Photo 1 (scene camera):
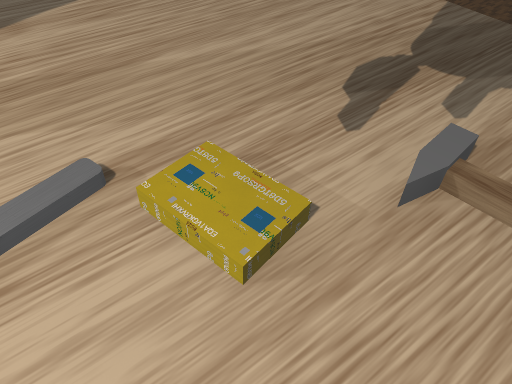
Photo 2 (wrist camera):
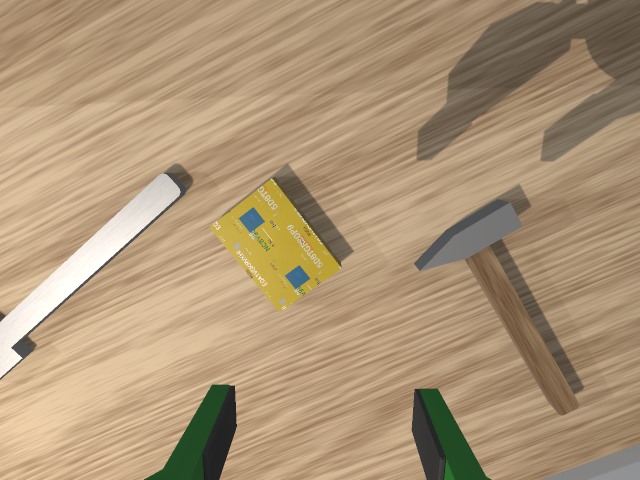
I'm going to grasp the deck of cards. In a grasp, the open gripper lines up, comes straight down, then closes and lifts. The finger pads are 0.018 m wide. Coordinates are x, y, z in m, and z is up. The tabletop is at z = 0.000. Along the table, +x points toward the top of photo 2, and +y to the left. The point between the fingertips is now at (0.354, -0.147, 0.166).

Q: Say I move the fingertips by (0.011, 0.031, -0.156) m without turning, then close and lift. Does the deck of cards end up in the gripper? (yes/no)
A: no

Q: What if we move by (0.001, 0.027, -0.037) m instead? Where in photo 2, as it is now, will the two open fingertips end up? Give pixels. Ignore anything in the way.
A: (198, 354) and (339, 356)

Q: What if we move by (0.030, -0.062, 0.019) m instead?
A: (411, 364) and (628, 368)
